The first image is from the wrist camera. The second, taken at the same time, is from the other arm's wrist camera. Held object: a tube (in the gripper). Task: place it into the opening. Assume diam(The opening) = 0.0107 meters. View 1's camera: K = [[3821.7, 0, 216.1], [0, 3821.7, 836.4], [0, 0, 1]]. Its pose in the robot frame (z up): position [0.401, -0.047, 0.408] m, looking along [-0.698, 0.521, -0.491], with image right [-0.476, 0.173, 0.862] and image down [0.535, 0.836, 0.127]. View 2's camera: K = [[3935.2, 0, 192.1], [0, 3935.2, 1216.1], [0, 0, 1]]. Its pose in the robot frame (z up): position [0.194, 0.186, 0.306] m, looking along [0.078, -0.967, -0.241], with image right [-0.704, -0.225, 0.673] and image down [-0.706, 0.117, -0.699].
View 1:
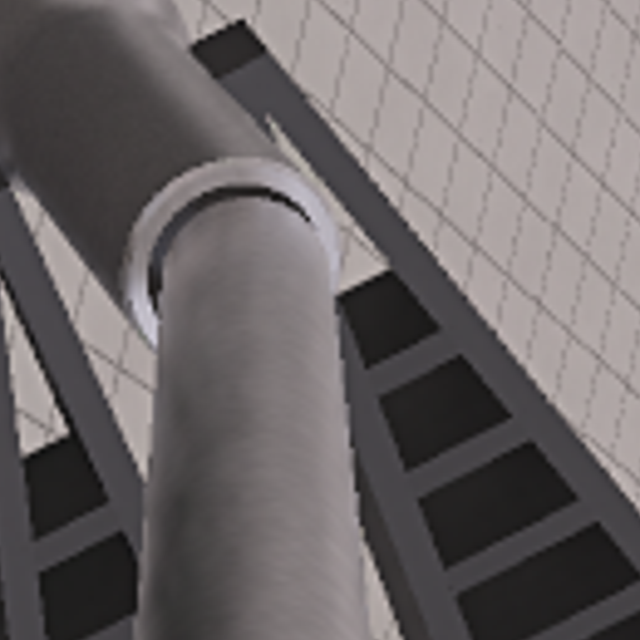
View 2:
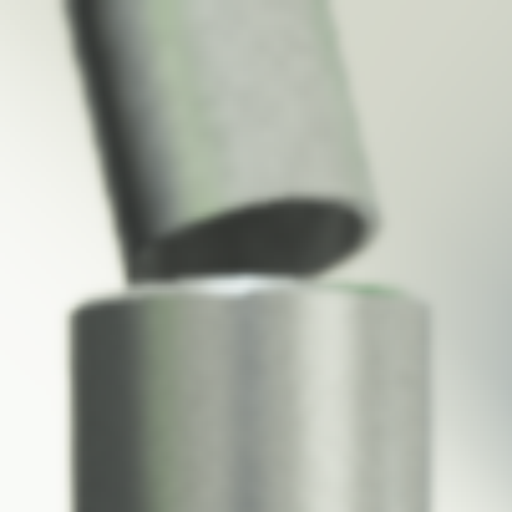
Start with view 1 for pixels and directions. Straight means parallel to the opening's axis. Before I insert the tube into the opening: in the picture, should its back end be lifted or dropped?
Dropped

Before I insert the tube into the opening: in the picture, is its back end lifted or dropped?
Lifted

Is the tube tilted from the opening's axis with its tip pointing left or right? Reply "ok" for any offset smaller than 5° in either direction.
right

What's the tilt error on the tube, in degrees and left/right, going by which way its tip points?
17° right

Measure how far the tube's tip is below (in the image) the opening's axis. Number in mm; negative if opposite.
0.0

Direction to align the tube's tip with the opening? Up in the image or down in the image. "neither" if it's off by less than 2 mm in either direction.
neither

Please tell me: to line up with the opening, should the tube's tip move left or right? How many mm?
left, 0.2 mm

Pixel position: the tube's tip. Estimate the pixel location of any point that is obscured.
(247, 281)

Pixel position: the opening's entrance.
(235, 271)

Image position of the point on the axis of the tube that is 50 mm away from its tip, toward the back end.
(251, 525)

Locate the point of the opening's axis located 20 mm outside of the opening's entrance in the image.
(341, 398)

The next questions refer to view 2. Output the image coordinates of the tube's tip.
(252, 252)

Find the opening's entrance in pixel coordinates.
(247, 300)

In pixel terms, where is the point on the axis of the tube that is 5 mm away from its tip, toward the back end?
(223, 125)

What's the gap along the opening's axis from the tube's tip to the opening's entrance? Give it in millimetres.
1.7 mm

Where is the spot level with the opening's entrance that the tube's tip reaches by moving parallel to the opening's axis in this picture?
(253, 300)

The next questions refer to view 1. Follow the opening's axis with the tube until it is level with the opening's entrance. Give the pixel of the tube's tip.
(238, 271)
